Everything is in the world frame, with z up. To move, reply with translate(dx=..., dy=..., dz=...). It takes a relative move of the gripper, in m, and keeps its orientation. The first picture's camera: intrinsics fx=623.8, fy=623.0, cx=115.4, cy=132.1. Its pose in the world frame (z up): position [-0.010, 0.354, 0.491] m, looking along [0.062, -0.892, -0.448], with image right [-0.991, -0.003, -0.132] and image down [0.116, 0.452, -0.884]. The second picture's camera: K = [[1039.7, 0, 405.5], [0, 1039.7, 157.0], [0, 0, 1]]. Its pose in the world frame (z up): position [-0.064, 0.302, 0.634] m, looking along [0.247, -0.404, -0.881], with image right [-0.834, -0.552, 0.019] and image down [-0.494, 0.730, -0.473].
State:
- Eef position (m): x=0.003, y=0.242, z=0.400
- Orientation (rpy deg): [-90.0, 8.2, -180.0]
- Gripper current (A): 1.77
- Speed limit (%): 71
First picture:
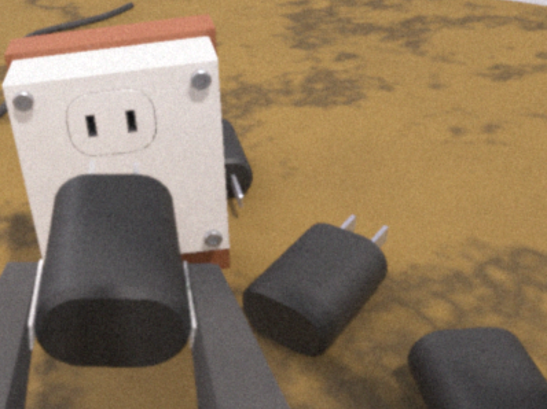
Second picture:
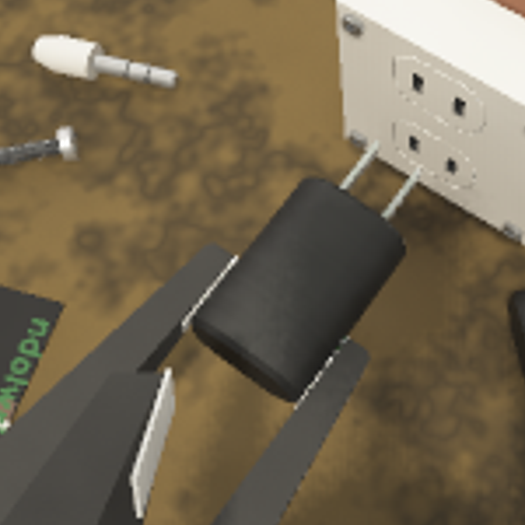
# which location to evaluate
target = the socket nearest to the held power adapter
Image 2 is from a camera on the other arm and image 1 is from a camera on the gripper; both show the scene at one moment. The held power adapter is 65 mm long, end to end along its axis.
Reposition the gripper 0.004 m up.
translate(dx=0.000, dy=0.000, dz=0.004)
